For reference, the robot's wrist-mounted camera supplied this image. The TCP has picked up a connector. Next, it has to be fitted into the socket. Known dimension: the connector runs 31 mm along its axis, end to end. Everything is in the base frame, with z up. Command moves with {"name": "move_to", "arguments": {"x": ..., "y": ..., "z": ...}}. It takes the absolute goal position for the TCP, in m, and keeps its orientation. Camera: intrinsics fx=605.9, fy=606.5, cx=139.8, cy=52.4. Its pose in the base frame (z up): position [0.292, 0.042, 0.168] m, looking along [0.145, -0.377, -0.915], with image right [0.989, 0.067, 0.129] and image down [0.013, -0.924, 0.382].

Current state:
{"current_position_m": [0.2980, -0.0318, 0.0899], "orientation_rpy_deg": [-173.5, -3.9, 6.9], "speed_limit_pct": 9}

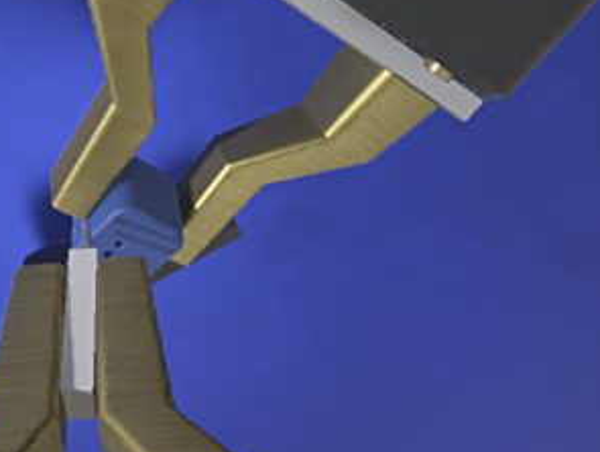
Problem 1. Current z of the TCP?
0.0899 m
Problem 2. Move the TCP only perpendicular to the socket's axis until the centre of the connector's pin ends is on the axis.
{"name": "move_to", "arguments": {"x": 0.3035, "y": -0.0406, "z": 0.0890}}
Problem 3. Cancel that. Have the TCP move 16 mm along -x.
{"name": "move_to", "arguments": {"x": 0.2820, "y": -0.0318, "z": 0.0899}}
